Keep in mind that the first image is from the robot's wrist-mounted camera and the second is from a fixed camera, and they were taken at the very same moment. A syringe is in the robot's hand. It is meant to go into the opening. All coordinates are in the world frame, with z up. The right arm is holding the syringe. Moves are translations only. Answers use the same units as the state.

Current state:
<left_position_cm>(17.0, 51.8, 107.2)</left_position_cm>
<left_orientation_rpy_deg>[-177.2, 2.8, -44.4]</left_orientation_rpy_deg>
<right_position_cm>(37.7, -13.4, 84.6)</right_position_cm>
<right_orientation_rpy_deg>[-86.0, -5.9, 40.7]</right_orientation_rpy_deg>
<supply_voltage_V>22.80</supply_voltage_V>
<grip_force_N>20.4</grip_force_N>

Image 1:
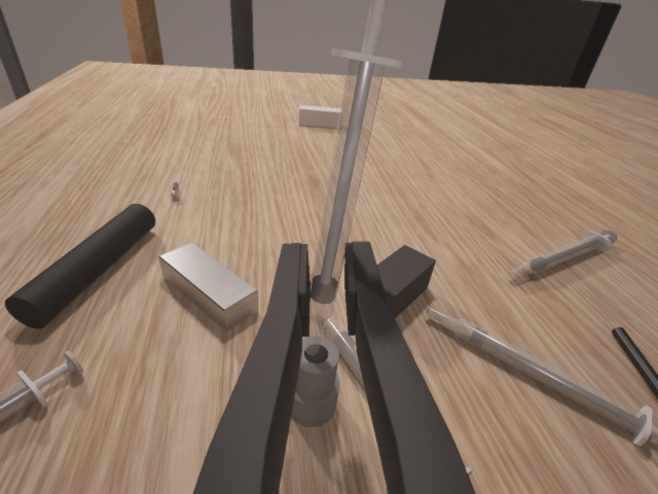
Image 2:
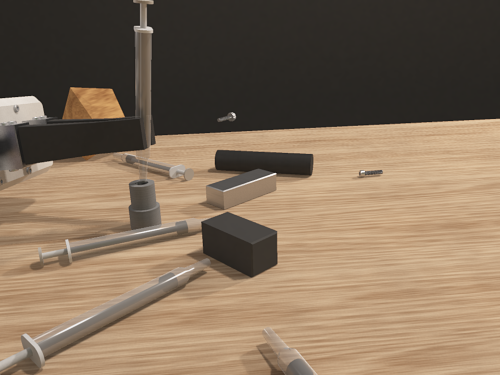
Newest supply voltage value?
22.80 V

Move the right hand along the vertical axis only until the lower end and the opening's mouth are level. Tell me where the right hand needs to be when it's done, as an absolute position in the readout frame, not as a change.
(37.7, -13.4, 84.5)
